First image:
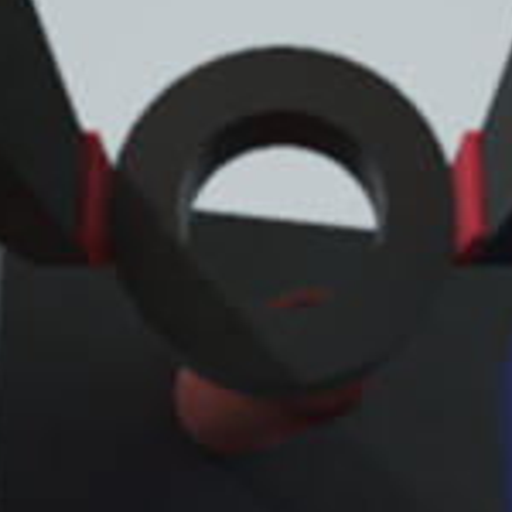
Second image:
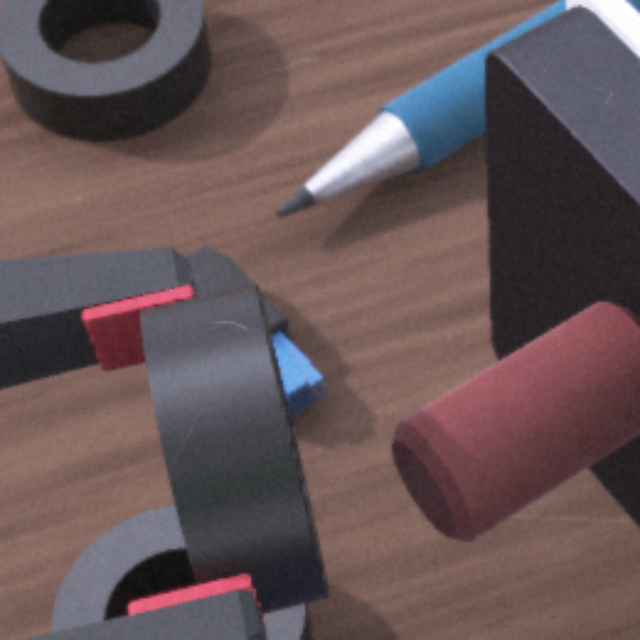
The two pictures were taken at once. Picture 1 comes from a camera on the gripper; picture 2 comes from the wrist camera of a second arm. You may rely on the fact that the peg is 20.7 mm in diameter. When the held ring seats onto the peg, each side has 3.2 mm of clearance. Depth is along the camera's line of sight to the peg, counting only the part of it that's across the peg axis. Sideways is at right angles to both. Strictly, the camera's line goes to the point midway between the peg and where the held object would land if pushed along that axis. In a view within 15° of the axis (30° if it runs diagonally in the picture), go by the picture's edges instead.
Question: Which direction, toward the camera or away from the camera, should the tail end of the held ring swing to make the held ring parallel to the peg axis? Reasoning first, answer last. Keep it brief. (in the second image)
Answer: If it were straight, the held ring would be seen about 78° from end-on
It's seen about 91° from end-on
Its tail end leans 91 - 78 = 13° away from the camera, so its leading end points toward the camera
Answer: toward
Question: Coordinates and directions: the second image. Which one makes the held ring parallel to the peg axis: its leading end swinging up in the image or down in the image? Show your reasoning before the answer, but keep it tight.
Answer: Leading end at (293, 439)
10 mm back along its center line: (223, 456)
If it were straight, that would be at (232, 475)
The difference has a component of 21.7 px up in the image
At about 7.1 px/mm, that's 21.7 / 7.1 = 3.1 mm
Its tail end leans asin(3.1 / 10) = 18° that way, so its leading end points down in the image
Answer: up
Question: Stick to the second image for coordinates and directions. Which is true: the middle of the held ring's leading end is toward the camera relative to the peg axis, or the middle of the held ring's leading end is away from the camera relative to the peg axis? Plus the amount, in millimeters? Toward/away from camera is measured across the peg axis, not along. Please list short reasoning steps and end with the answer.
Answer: The second image: leading end at (293, 439), peg at (423, 489)
The first image: leading end at (282, 238), peg at (317, 353)
Let g be the gap along the axis, d the offset away from the second image's camera, and s the offset downward in the second image
s ≈ -15.9 mm
In the second image it looks 11.8 mm out along the axis: 0.97 g + 0.25 d + 0.01 s = 11.8
In the first image it looks 2.7 mm out along the axis: 0.44 g - 0.74 d + 0.51 s = 2.7
Solving: g = 14.0 mm, d = -6.3 mm
Answer: toward, 6.3 mm
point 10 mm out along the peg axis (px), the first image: (344, 339)
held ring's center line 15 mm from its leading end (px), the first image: (282, 209)
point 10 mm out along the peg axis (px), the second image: (365, 524)
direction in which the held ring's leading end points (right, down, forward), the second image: [0.96, -0.22, 0.16]
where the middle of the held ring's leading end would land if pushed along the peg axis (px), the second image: (376, 390)
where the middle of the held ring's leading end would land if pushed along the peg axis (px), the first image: (248, 263)
